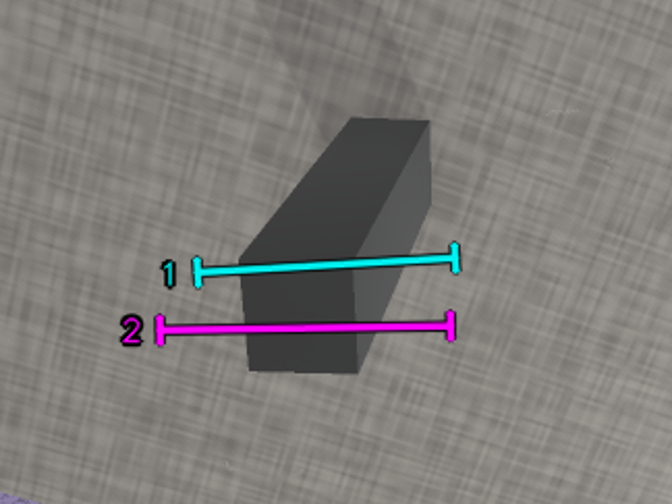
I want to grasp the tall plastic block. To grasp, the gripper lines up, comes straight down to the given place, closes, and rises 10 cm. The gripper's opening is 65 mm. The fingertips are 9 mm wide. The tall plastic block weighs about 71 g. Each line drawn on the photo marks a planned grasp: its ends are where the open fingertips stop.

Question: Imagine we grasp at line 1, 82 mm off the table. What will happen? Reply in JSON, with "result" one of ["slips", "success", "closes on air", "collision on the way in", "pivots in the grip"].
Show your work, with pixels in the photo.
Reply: Open fingertips: (197, 272) and (455, 257)
Way in: clear.
The fingers overlap it by 28 mm from their tips.
Width at the pads: 25 mm
Once gripped, the pads press on it head-on.
Weight: about 71 g
Center of mass: (354, 225), 1 mm horizontally from the middle of where it's gripped
The pads can hold that.
Answer: {"result": "success"}
